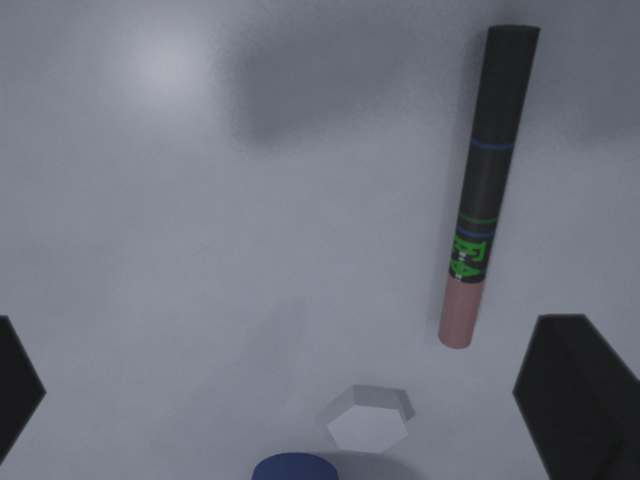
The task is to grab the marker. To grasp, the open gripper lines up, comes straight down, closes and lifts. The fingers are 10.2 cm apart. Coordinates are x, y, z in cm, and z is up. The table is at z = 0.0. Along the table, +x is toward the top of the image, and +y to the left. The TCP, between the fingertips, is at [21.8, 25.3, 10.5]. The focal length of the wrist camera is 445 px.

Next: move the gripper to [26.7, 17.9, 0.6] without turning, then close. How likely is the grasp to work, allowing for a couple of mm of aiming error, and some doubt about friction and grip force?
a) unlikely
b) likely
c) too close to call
b
